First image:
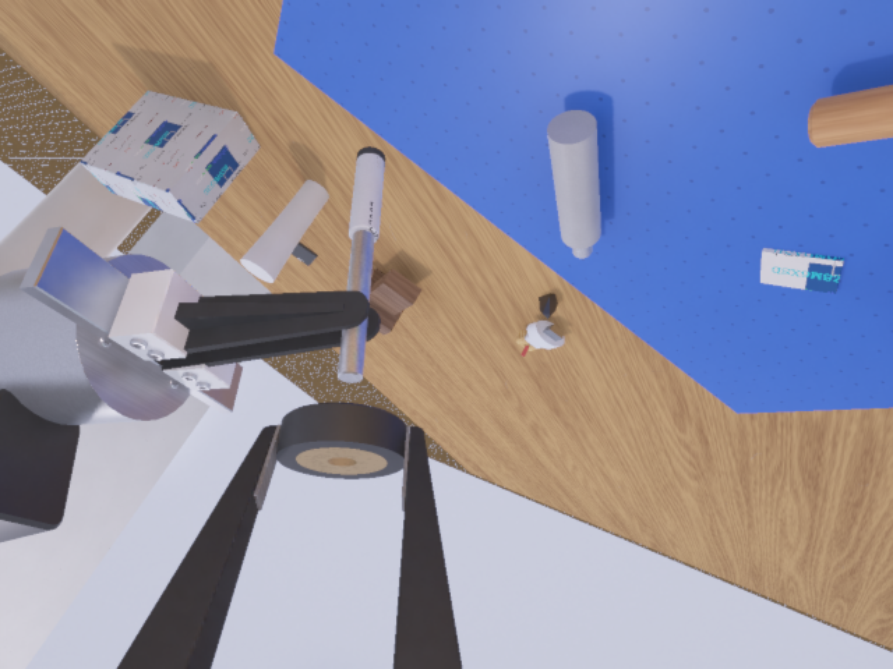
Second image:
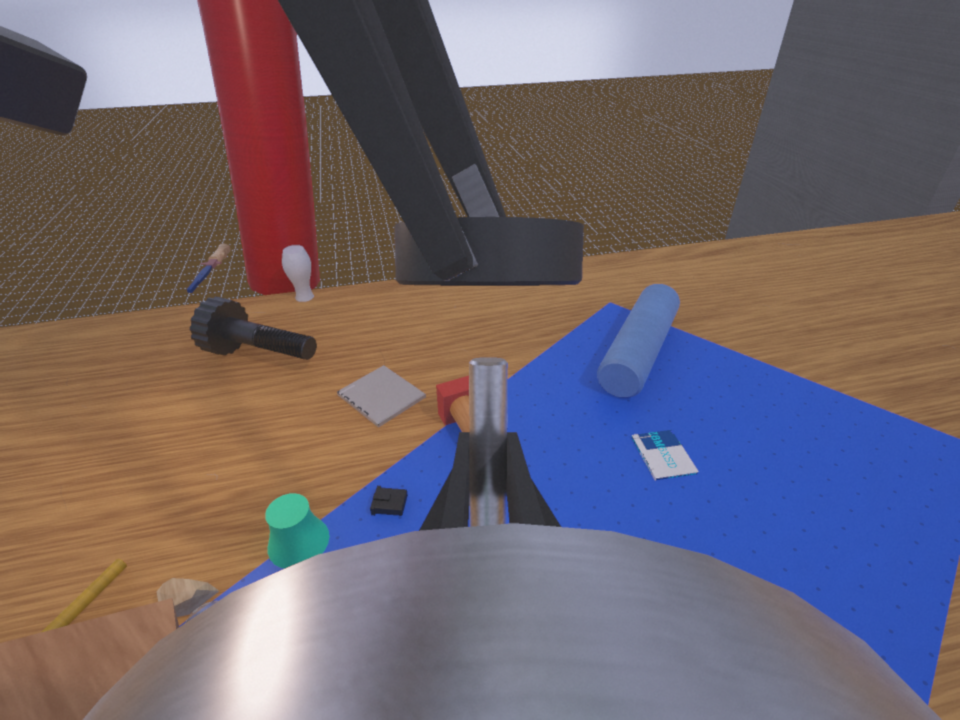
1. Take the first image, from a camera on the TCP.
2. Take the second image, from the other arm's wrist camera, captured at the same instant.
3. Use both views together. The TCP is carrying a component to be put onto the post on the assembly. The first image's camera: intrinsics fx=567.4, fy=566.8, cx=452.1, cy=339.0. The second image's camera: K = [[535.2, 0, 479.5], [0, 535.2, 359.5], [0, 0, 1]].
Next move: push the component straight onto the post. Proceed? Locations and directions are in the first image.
Yes. It's lined up and straight, so guide it straight on.
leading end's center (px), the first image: (345, 425)
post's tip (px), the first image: (350, 378)
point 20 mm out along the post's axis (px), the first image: (344, 439)
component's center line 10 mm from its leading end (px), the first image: (342, 457)
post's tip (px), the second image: (488, 359)
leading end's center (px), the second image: (488, 284)
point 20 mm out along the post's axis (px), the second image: (488, 260)
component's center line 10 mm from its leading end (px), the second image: (488, 233)
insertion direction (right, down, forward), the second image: [0.00, 0.99, 0.16]
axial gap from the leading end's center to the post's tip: 15.4 mm
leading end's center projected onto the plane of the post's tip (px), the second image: (488, 359)
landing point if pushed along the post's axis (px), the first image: (350, 378)
